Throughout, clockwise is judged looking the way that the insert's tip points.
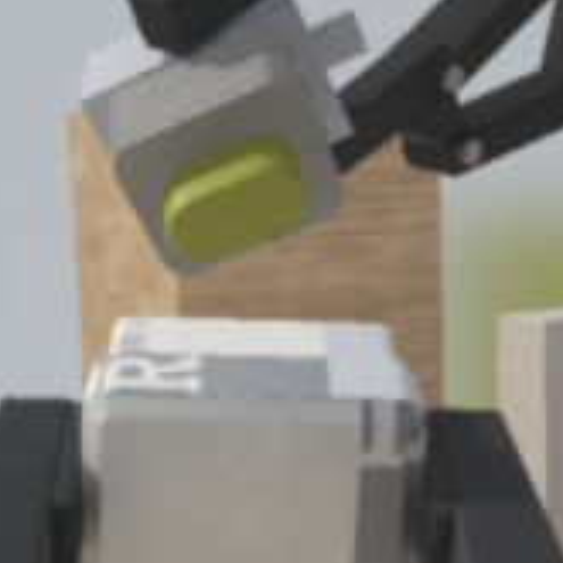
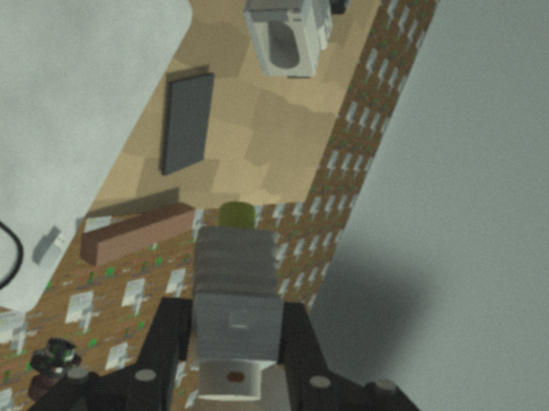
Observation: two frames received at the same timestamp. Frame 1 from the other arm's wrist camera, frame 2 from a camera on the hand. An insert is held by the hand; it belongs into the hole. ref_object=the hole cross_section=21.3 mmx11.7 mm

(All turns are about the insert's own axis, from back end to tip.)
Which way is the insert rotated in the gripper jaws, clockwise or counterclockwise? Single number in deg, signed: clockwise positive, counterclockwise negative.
+6

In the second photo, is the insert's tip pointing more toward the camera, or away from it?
away

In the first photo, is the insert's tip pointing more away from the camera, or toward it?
toward

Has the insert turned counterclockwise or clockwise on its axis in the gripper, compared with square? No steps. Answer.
clockwise
